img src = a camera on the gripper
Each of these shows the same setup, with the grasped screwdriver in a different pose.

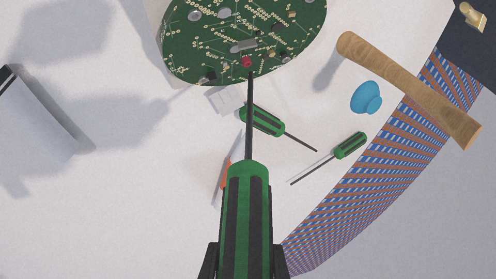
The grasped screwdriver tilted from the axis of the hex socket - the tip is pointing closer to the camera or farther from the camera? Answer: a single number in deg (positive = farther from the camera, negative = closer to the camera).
33
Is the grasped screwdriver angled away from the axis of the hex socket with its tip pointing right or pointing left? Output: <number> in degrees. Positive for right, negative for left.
12
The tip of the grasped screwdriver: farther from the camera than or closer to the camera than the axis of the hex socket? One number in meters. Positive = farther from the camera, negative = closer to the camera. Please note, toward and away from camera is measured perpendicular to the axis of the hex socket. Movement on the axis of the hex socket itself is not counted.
0.0013
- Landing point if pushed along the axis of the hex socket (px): (247, 65)

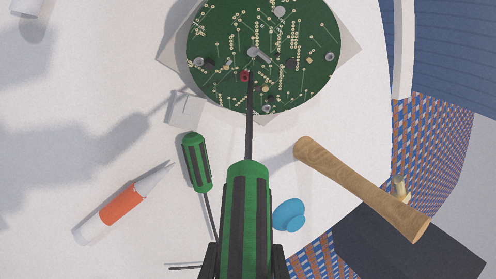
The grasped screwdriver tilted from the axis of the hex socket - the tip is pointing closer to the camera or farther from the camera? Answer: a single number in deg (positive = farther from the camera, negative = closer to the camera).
1
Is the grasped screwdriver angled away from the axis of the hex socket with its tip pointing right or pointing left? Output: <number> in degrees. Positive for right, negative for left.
5
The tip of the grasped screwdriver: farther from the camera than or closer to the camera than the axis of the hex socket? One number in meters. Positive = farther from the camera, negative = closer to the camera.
-0.0035
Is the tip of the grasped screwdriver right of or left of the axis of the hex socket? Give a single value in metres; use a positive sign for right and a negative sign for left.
0.0042
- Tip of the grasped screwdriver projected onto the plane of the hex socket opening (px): (250, 72)

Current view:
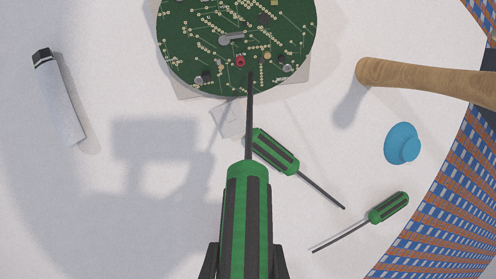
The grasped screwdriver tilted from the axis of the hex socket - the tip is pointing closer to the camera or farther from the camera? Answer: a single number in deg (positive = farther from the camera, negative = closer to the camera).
3
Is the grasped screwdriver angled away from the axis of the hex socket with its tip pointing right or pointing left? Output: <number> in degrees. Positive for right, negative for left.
9
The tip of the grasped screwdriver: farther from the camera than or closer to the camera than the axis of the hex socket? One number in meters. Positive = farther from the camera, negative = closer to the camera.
0.0058
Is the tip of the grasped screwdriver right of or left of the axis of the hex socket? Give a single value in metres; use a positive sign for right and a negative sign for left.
0.0047
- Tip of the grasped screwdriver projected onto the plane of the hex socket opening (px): (249, 68)

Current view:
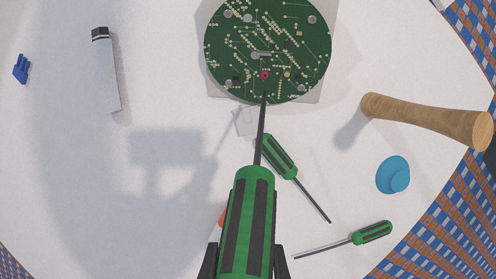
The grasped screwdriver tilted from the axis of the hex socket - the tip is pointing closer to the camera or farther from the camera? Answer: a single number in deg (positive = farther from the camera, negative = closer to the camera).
4
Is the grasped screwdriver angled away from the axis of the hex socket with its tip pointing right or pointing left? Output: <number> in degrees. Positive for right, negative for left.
2
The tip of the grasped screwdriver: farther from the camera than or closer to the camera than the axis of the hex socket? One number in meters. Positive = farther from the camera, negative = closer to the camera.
-0.0057
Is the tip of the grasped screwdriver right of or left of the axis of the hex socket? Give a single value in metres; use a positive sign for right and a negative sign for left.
0.0002
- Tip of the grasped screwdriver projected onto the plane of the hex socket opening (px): (265, 69)
